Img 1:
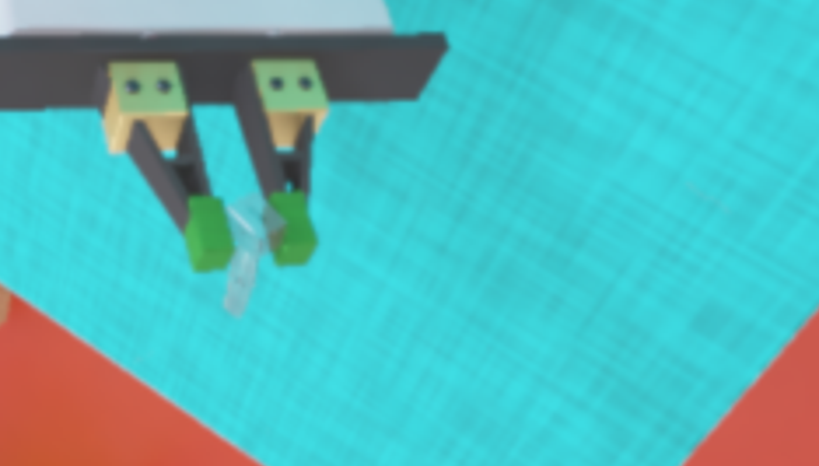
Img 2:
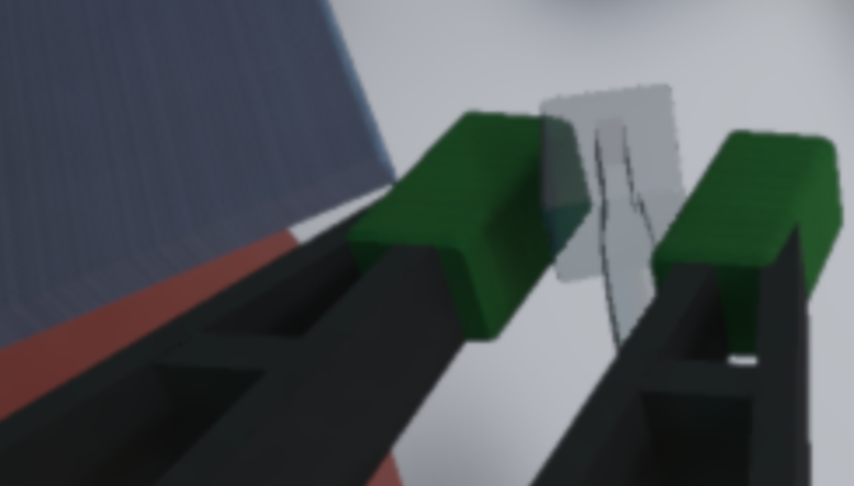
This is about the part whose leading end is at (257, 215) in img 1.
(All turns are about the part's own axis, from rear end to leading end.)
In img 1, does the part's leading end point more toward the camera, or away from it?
Toward
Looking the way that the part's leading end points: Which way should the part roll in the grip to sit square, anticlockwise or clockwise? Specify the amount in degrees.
25° anticlockwise
